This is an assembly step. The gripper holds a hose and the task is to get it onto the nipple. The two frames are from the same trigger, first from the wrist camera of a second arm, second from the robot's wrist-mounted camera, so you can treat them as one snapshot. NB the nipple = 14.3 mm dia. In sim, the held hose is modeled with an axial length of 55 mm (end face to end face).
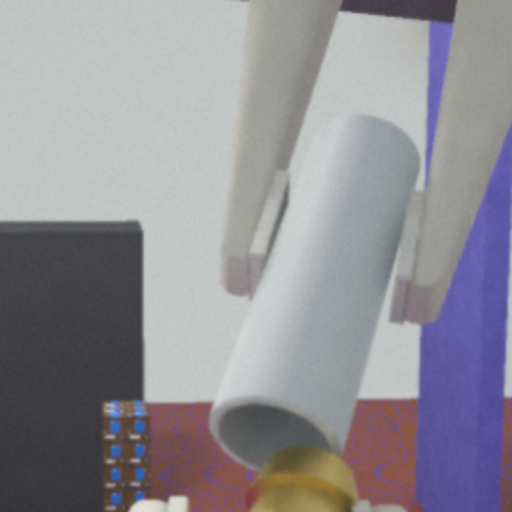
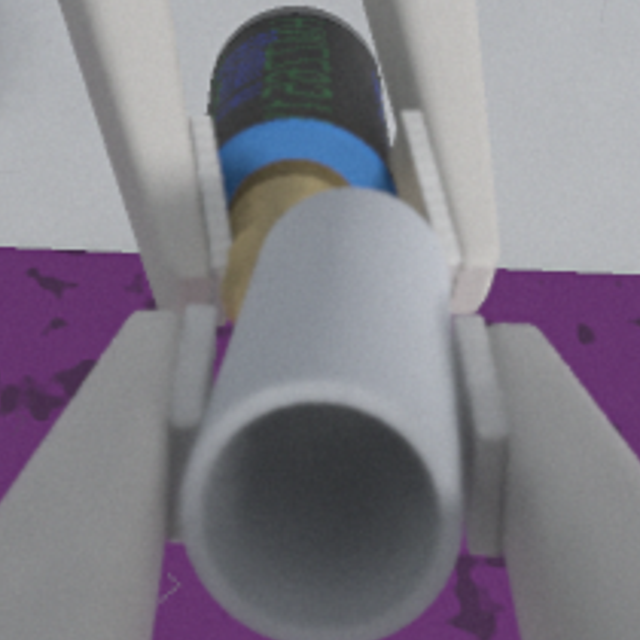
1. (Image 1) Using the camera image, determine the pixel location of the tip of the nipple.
(310, 475)
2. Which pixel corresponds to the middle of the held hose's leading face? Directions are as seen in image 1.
(273, 440)
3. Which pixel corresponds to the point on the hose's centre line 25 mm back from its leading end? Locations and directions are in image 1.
(320, 297)
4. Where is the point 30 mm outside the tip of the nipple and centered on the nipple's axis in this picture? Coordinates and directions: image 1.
(345, 313)
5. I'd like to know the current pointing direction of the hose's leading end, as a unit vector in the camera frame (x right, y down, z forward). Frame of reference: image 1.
[-0.30, 0.73, -0.61]
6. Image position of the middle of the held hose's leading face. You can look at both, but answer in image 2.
(352, 280)
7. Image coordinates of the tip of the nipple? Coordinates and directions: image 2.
(294, 306)
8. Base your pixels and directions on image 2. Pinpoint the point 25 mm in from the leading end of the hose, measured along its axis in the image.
(340, 365)
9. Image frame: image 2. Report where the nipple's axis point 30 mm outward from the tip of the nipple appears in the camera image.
(294, 451)
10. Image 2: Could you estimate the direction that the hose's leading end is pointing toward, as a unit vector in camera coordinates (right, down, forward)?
[0.12, -0.16, 0.98]
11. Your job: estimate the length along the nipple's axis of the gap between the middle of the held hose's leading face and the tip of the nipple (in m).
0.002
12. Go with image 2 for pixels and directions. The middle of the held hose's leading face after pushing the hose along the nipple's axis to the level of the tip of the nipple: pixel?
(351, 273)
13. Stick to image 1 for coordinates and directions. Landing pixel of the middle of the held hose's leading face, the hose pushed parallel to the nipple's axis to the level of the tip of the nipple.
(271, 451)
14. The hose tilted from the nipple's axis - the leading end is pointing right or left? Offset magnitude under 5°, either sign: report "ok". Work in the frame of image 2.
ok
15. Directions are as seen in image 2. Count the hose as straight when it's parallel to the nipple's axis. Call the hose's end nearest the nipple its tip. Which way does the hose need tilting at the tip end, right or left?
Left
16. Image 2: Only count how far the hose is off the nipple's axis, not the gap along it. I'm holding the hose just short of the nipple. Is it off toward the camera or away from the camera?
It's off toward the camera.
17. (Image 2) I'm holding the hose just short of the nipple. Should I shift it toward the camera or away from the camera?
I should shift it away from the camera.
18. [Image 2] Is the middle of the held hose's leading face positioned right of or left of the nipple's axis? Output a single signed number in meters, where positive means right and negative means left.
0.005
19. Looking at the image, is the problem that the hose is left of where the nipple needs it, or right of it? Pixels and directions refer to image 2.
It's right of it.
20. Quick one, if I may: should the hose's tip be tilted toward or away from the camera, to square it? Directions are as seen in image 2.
Toward
